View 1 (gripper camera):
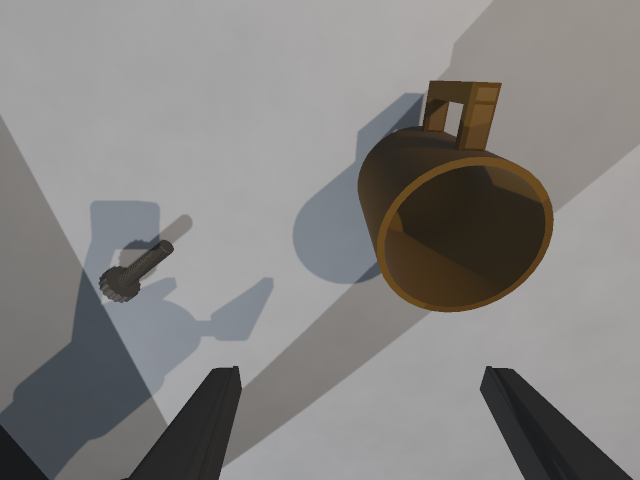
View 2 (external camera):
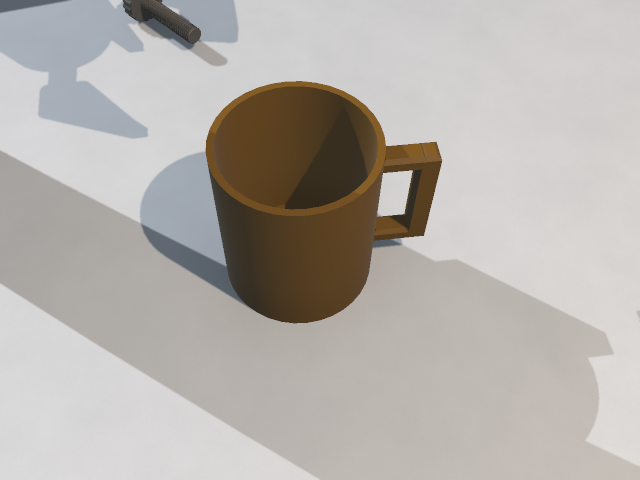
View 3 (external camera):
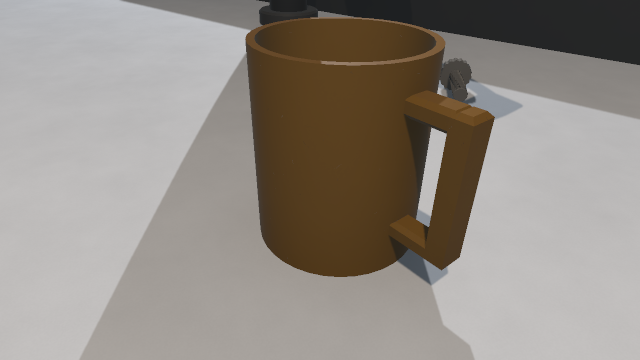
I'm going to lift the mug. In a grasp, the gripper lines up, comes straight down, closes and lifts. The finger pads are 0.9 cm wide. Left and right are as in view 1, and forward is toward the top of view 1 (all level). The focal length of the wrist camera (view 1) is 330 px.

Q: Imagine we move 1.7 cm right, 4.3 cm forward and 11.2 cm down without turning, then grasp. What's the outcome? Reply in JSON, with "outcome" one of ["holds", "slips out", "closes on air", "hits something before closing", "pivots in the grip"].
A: {"outcome": "hits something before closing"}

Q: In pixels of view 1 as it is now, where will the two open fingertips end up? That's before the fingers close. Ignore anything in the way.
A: (314, 139) and (439, 138)

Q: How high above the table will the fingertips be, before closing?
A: 5.8 cm

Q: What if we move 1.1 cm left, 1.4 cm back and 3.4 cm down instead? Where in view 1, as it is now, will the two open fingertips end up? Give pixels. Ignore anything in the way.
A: (236, 328) and (406, 328)

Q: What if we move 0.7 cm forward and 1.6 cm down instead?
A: (249, 317) and (464, 317)

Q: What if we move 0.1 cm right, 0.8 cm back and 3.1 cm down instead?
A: (265, 324) and (443, 324)

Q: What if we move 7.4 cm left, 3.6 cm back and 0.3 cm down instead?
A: (25, 447) and (222, 448)
